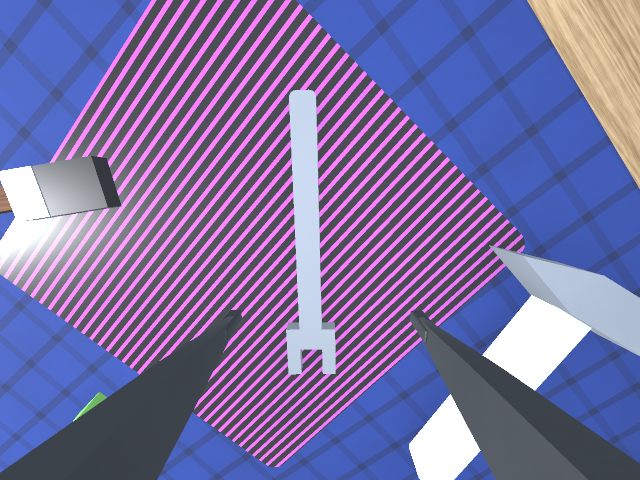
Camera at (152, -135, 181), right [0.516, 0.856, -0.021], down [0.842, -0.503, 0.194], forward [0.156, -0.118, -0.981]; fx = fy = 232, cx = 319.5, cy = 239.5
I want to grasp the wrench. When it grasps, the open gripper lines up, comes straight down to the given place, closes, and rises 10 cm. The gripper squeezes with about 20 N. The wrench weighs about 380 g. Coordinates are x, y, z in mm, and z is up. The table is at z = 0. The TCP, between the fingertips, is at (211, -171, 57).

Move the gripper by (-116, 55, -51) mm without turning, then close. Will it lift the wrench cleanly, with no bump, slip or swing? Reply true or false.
false

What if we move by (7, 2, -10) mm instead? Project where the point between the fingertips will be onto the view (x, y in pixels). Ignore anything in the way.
(333, 314)

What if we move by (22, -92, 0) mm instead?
(220, 409)
